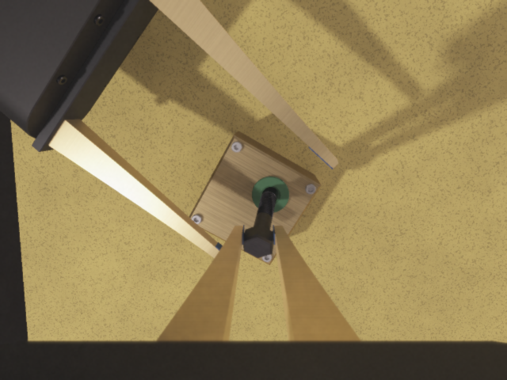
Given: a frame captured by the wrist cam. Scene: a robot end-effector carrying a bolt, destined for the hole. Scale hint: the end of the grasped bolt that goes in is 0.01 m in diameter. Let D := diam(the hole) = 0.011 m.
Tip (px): (268, 197)
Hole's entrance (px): (270, 195)
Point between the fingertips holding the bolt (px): (258, 229)
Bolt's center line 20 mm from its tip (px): (264, 217)
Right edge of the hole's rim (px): (278, 195)
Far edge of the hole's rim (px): (270, 203)
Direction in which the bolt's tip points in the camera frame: [0.16, -0.56, 0.81]
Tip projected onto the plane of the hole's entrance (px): (268, 195)
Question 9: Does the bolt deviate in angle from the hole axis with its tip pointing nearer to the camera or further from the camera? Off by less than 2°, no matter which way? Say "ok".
Nearer
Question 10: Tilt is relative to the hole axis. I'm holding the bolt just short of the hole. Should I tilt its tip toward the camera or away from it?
Away from the camera.
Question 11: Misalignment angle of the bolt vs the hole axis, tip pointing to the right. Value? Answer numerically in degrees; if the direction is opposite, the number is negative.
+8
